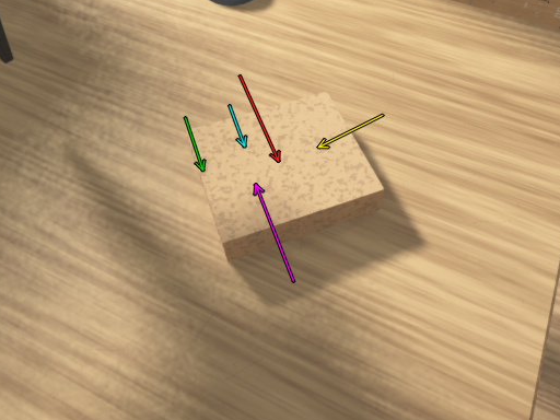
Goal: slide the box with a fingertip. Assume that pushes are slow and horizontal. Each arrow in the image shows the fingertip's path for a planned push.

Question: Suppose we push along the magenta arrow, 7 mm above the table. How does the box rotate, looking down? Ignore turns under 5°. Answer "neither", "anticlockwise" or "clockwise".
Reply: clockwise
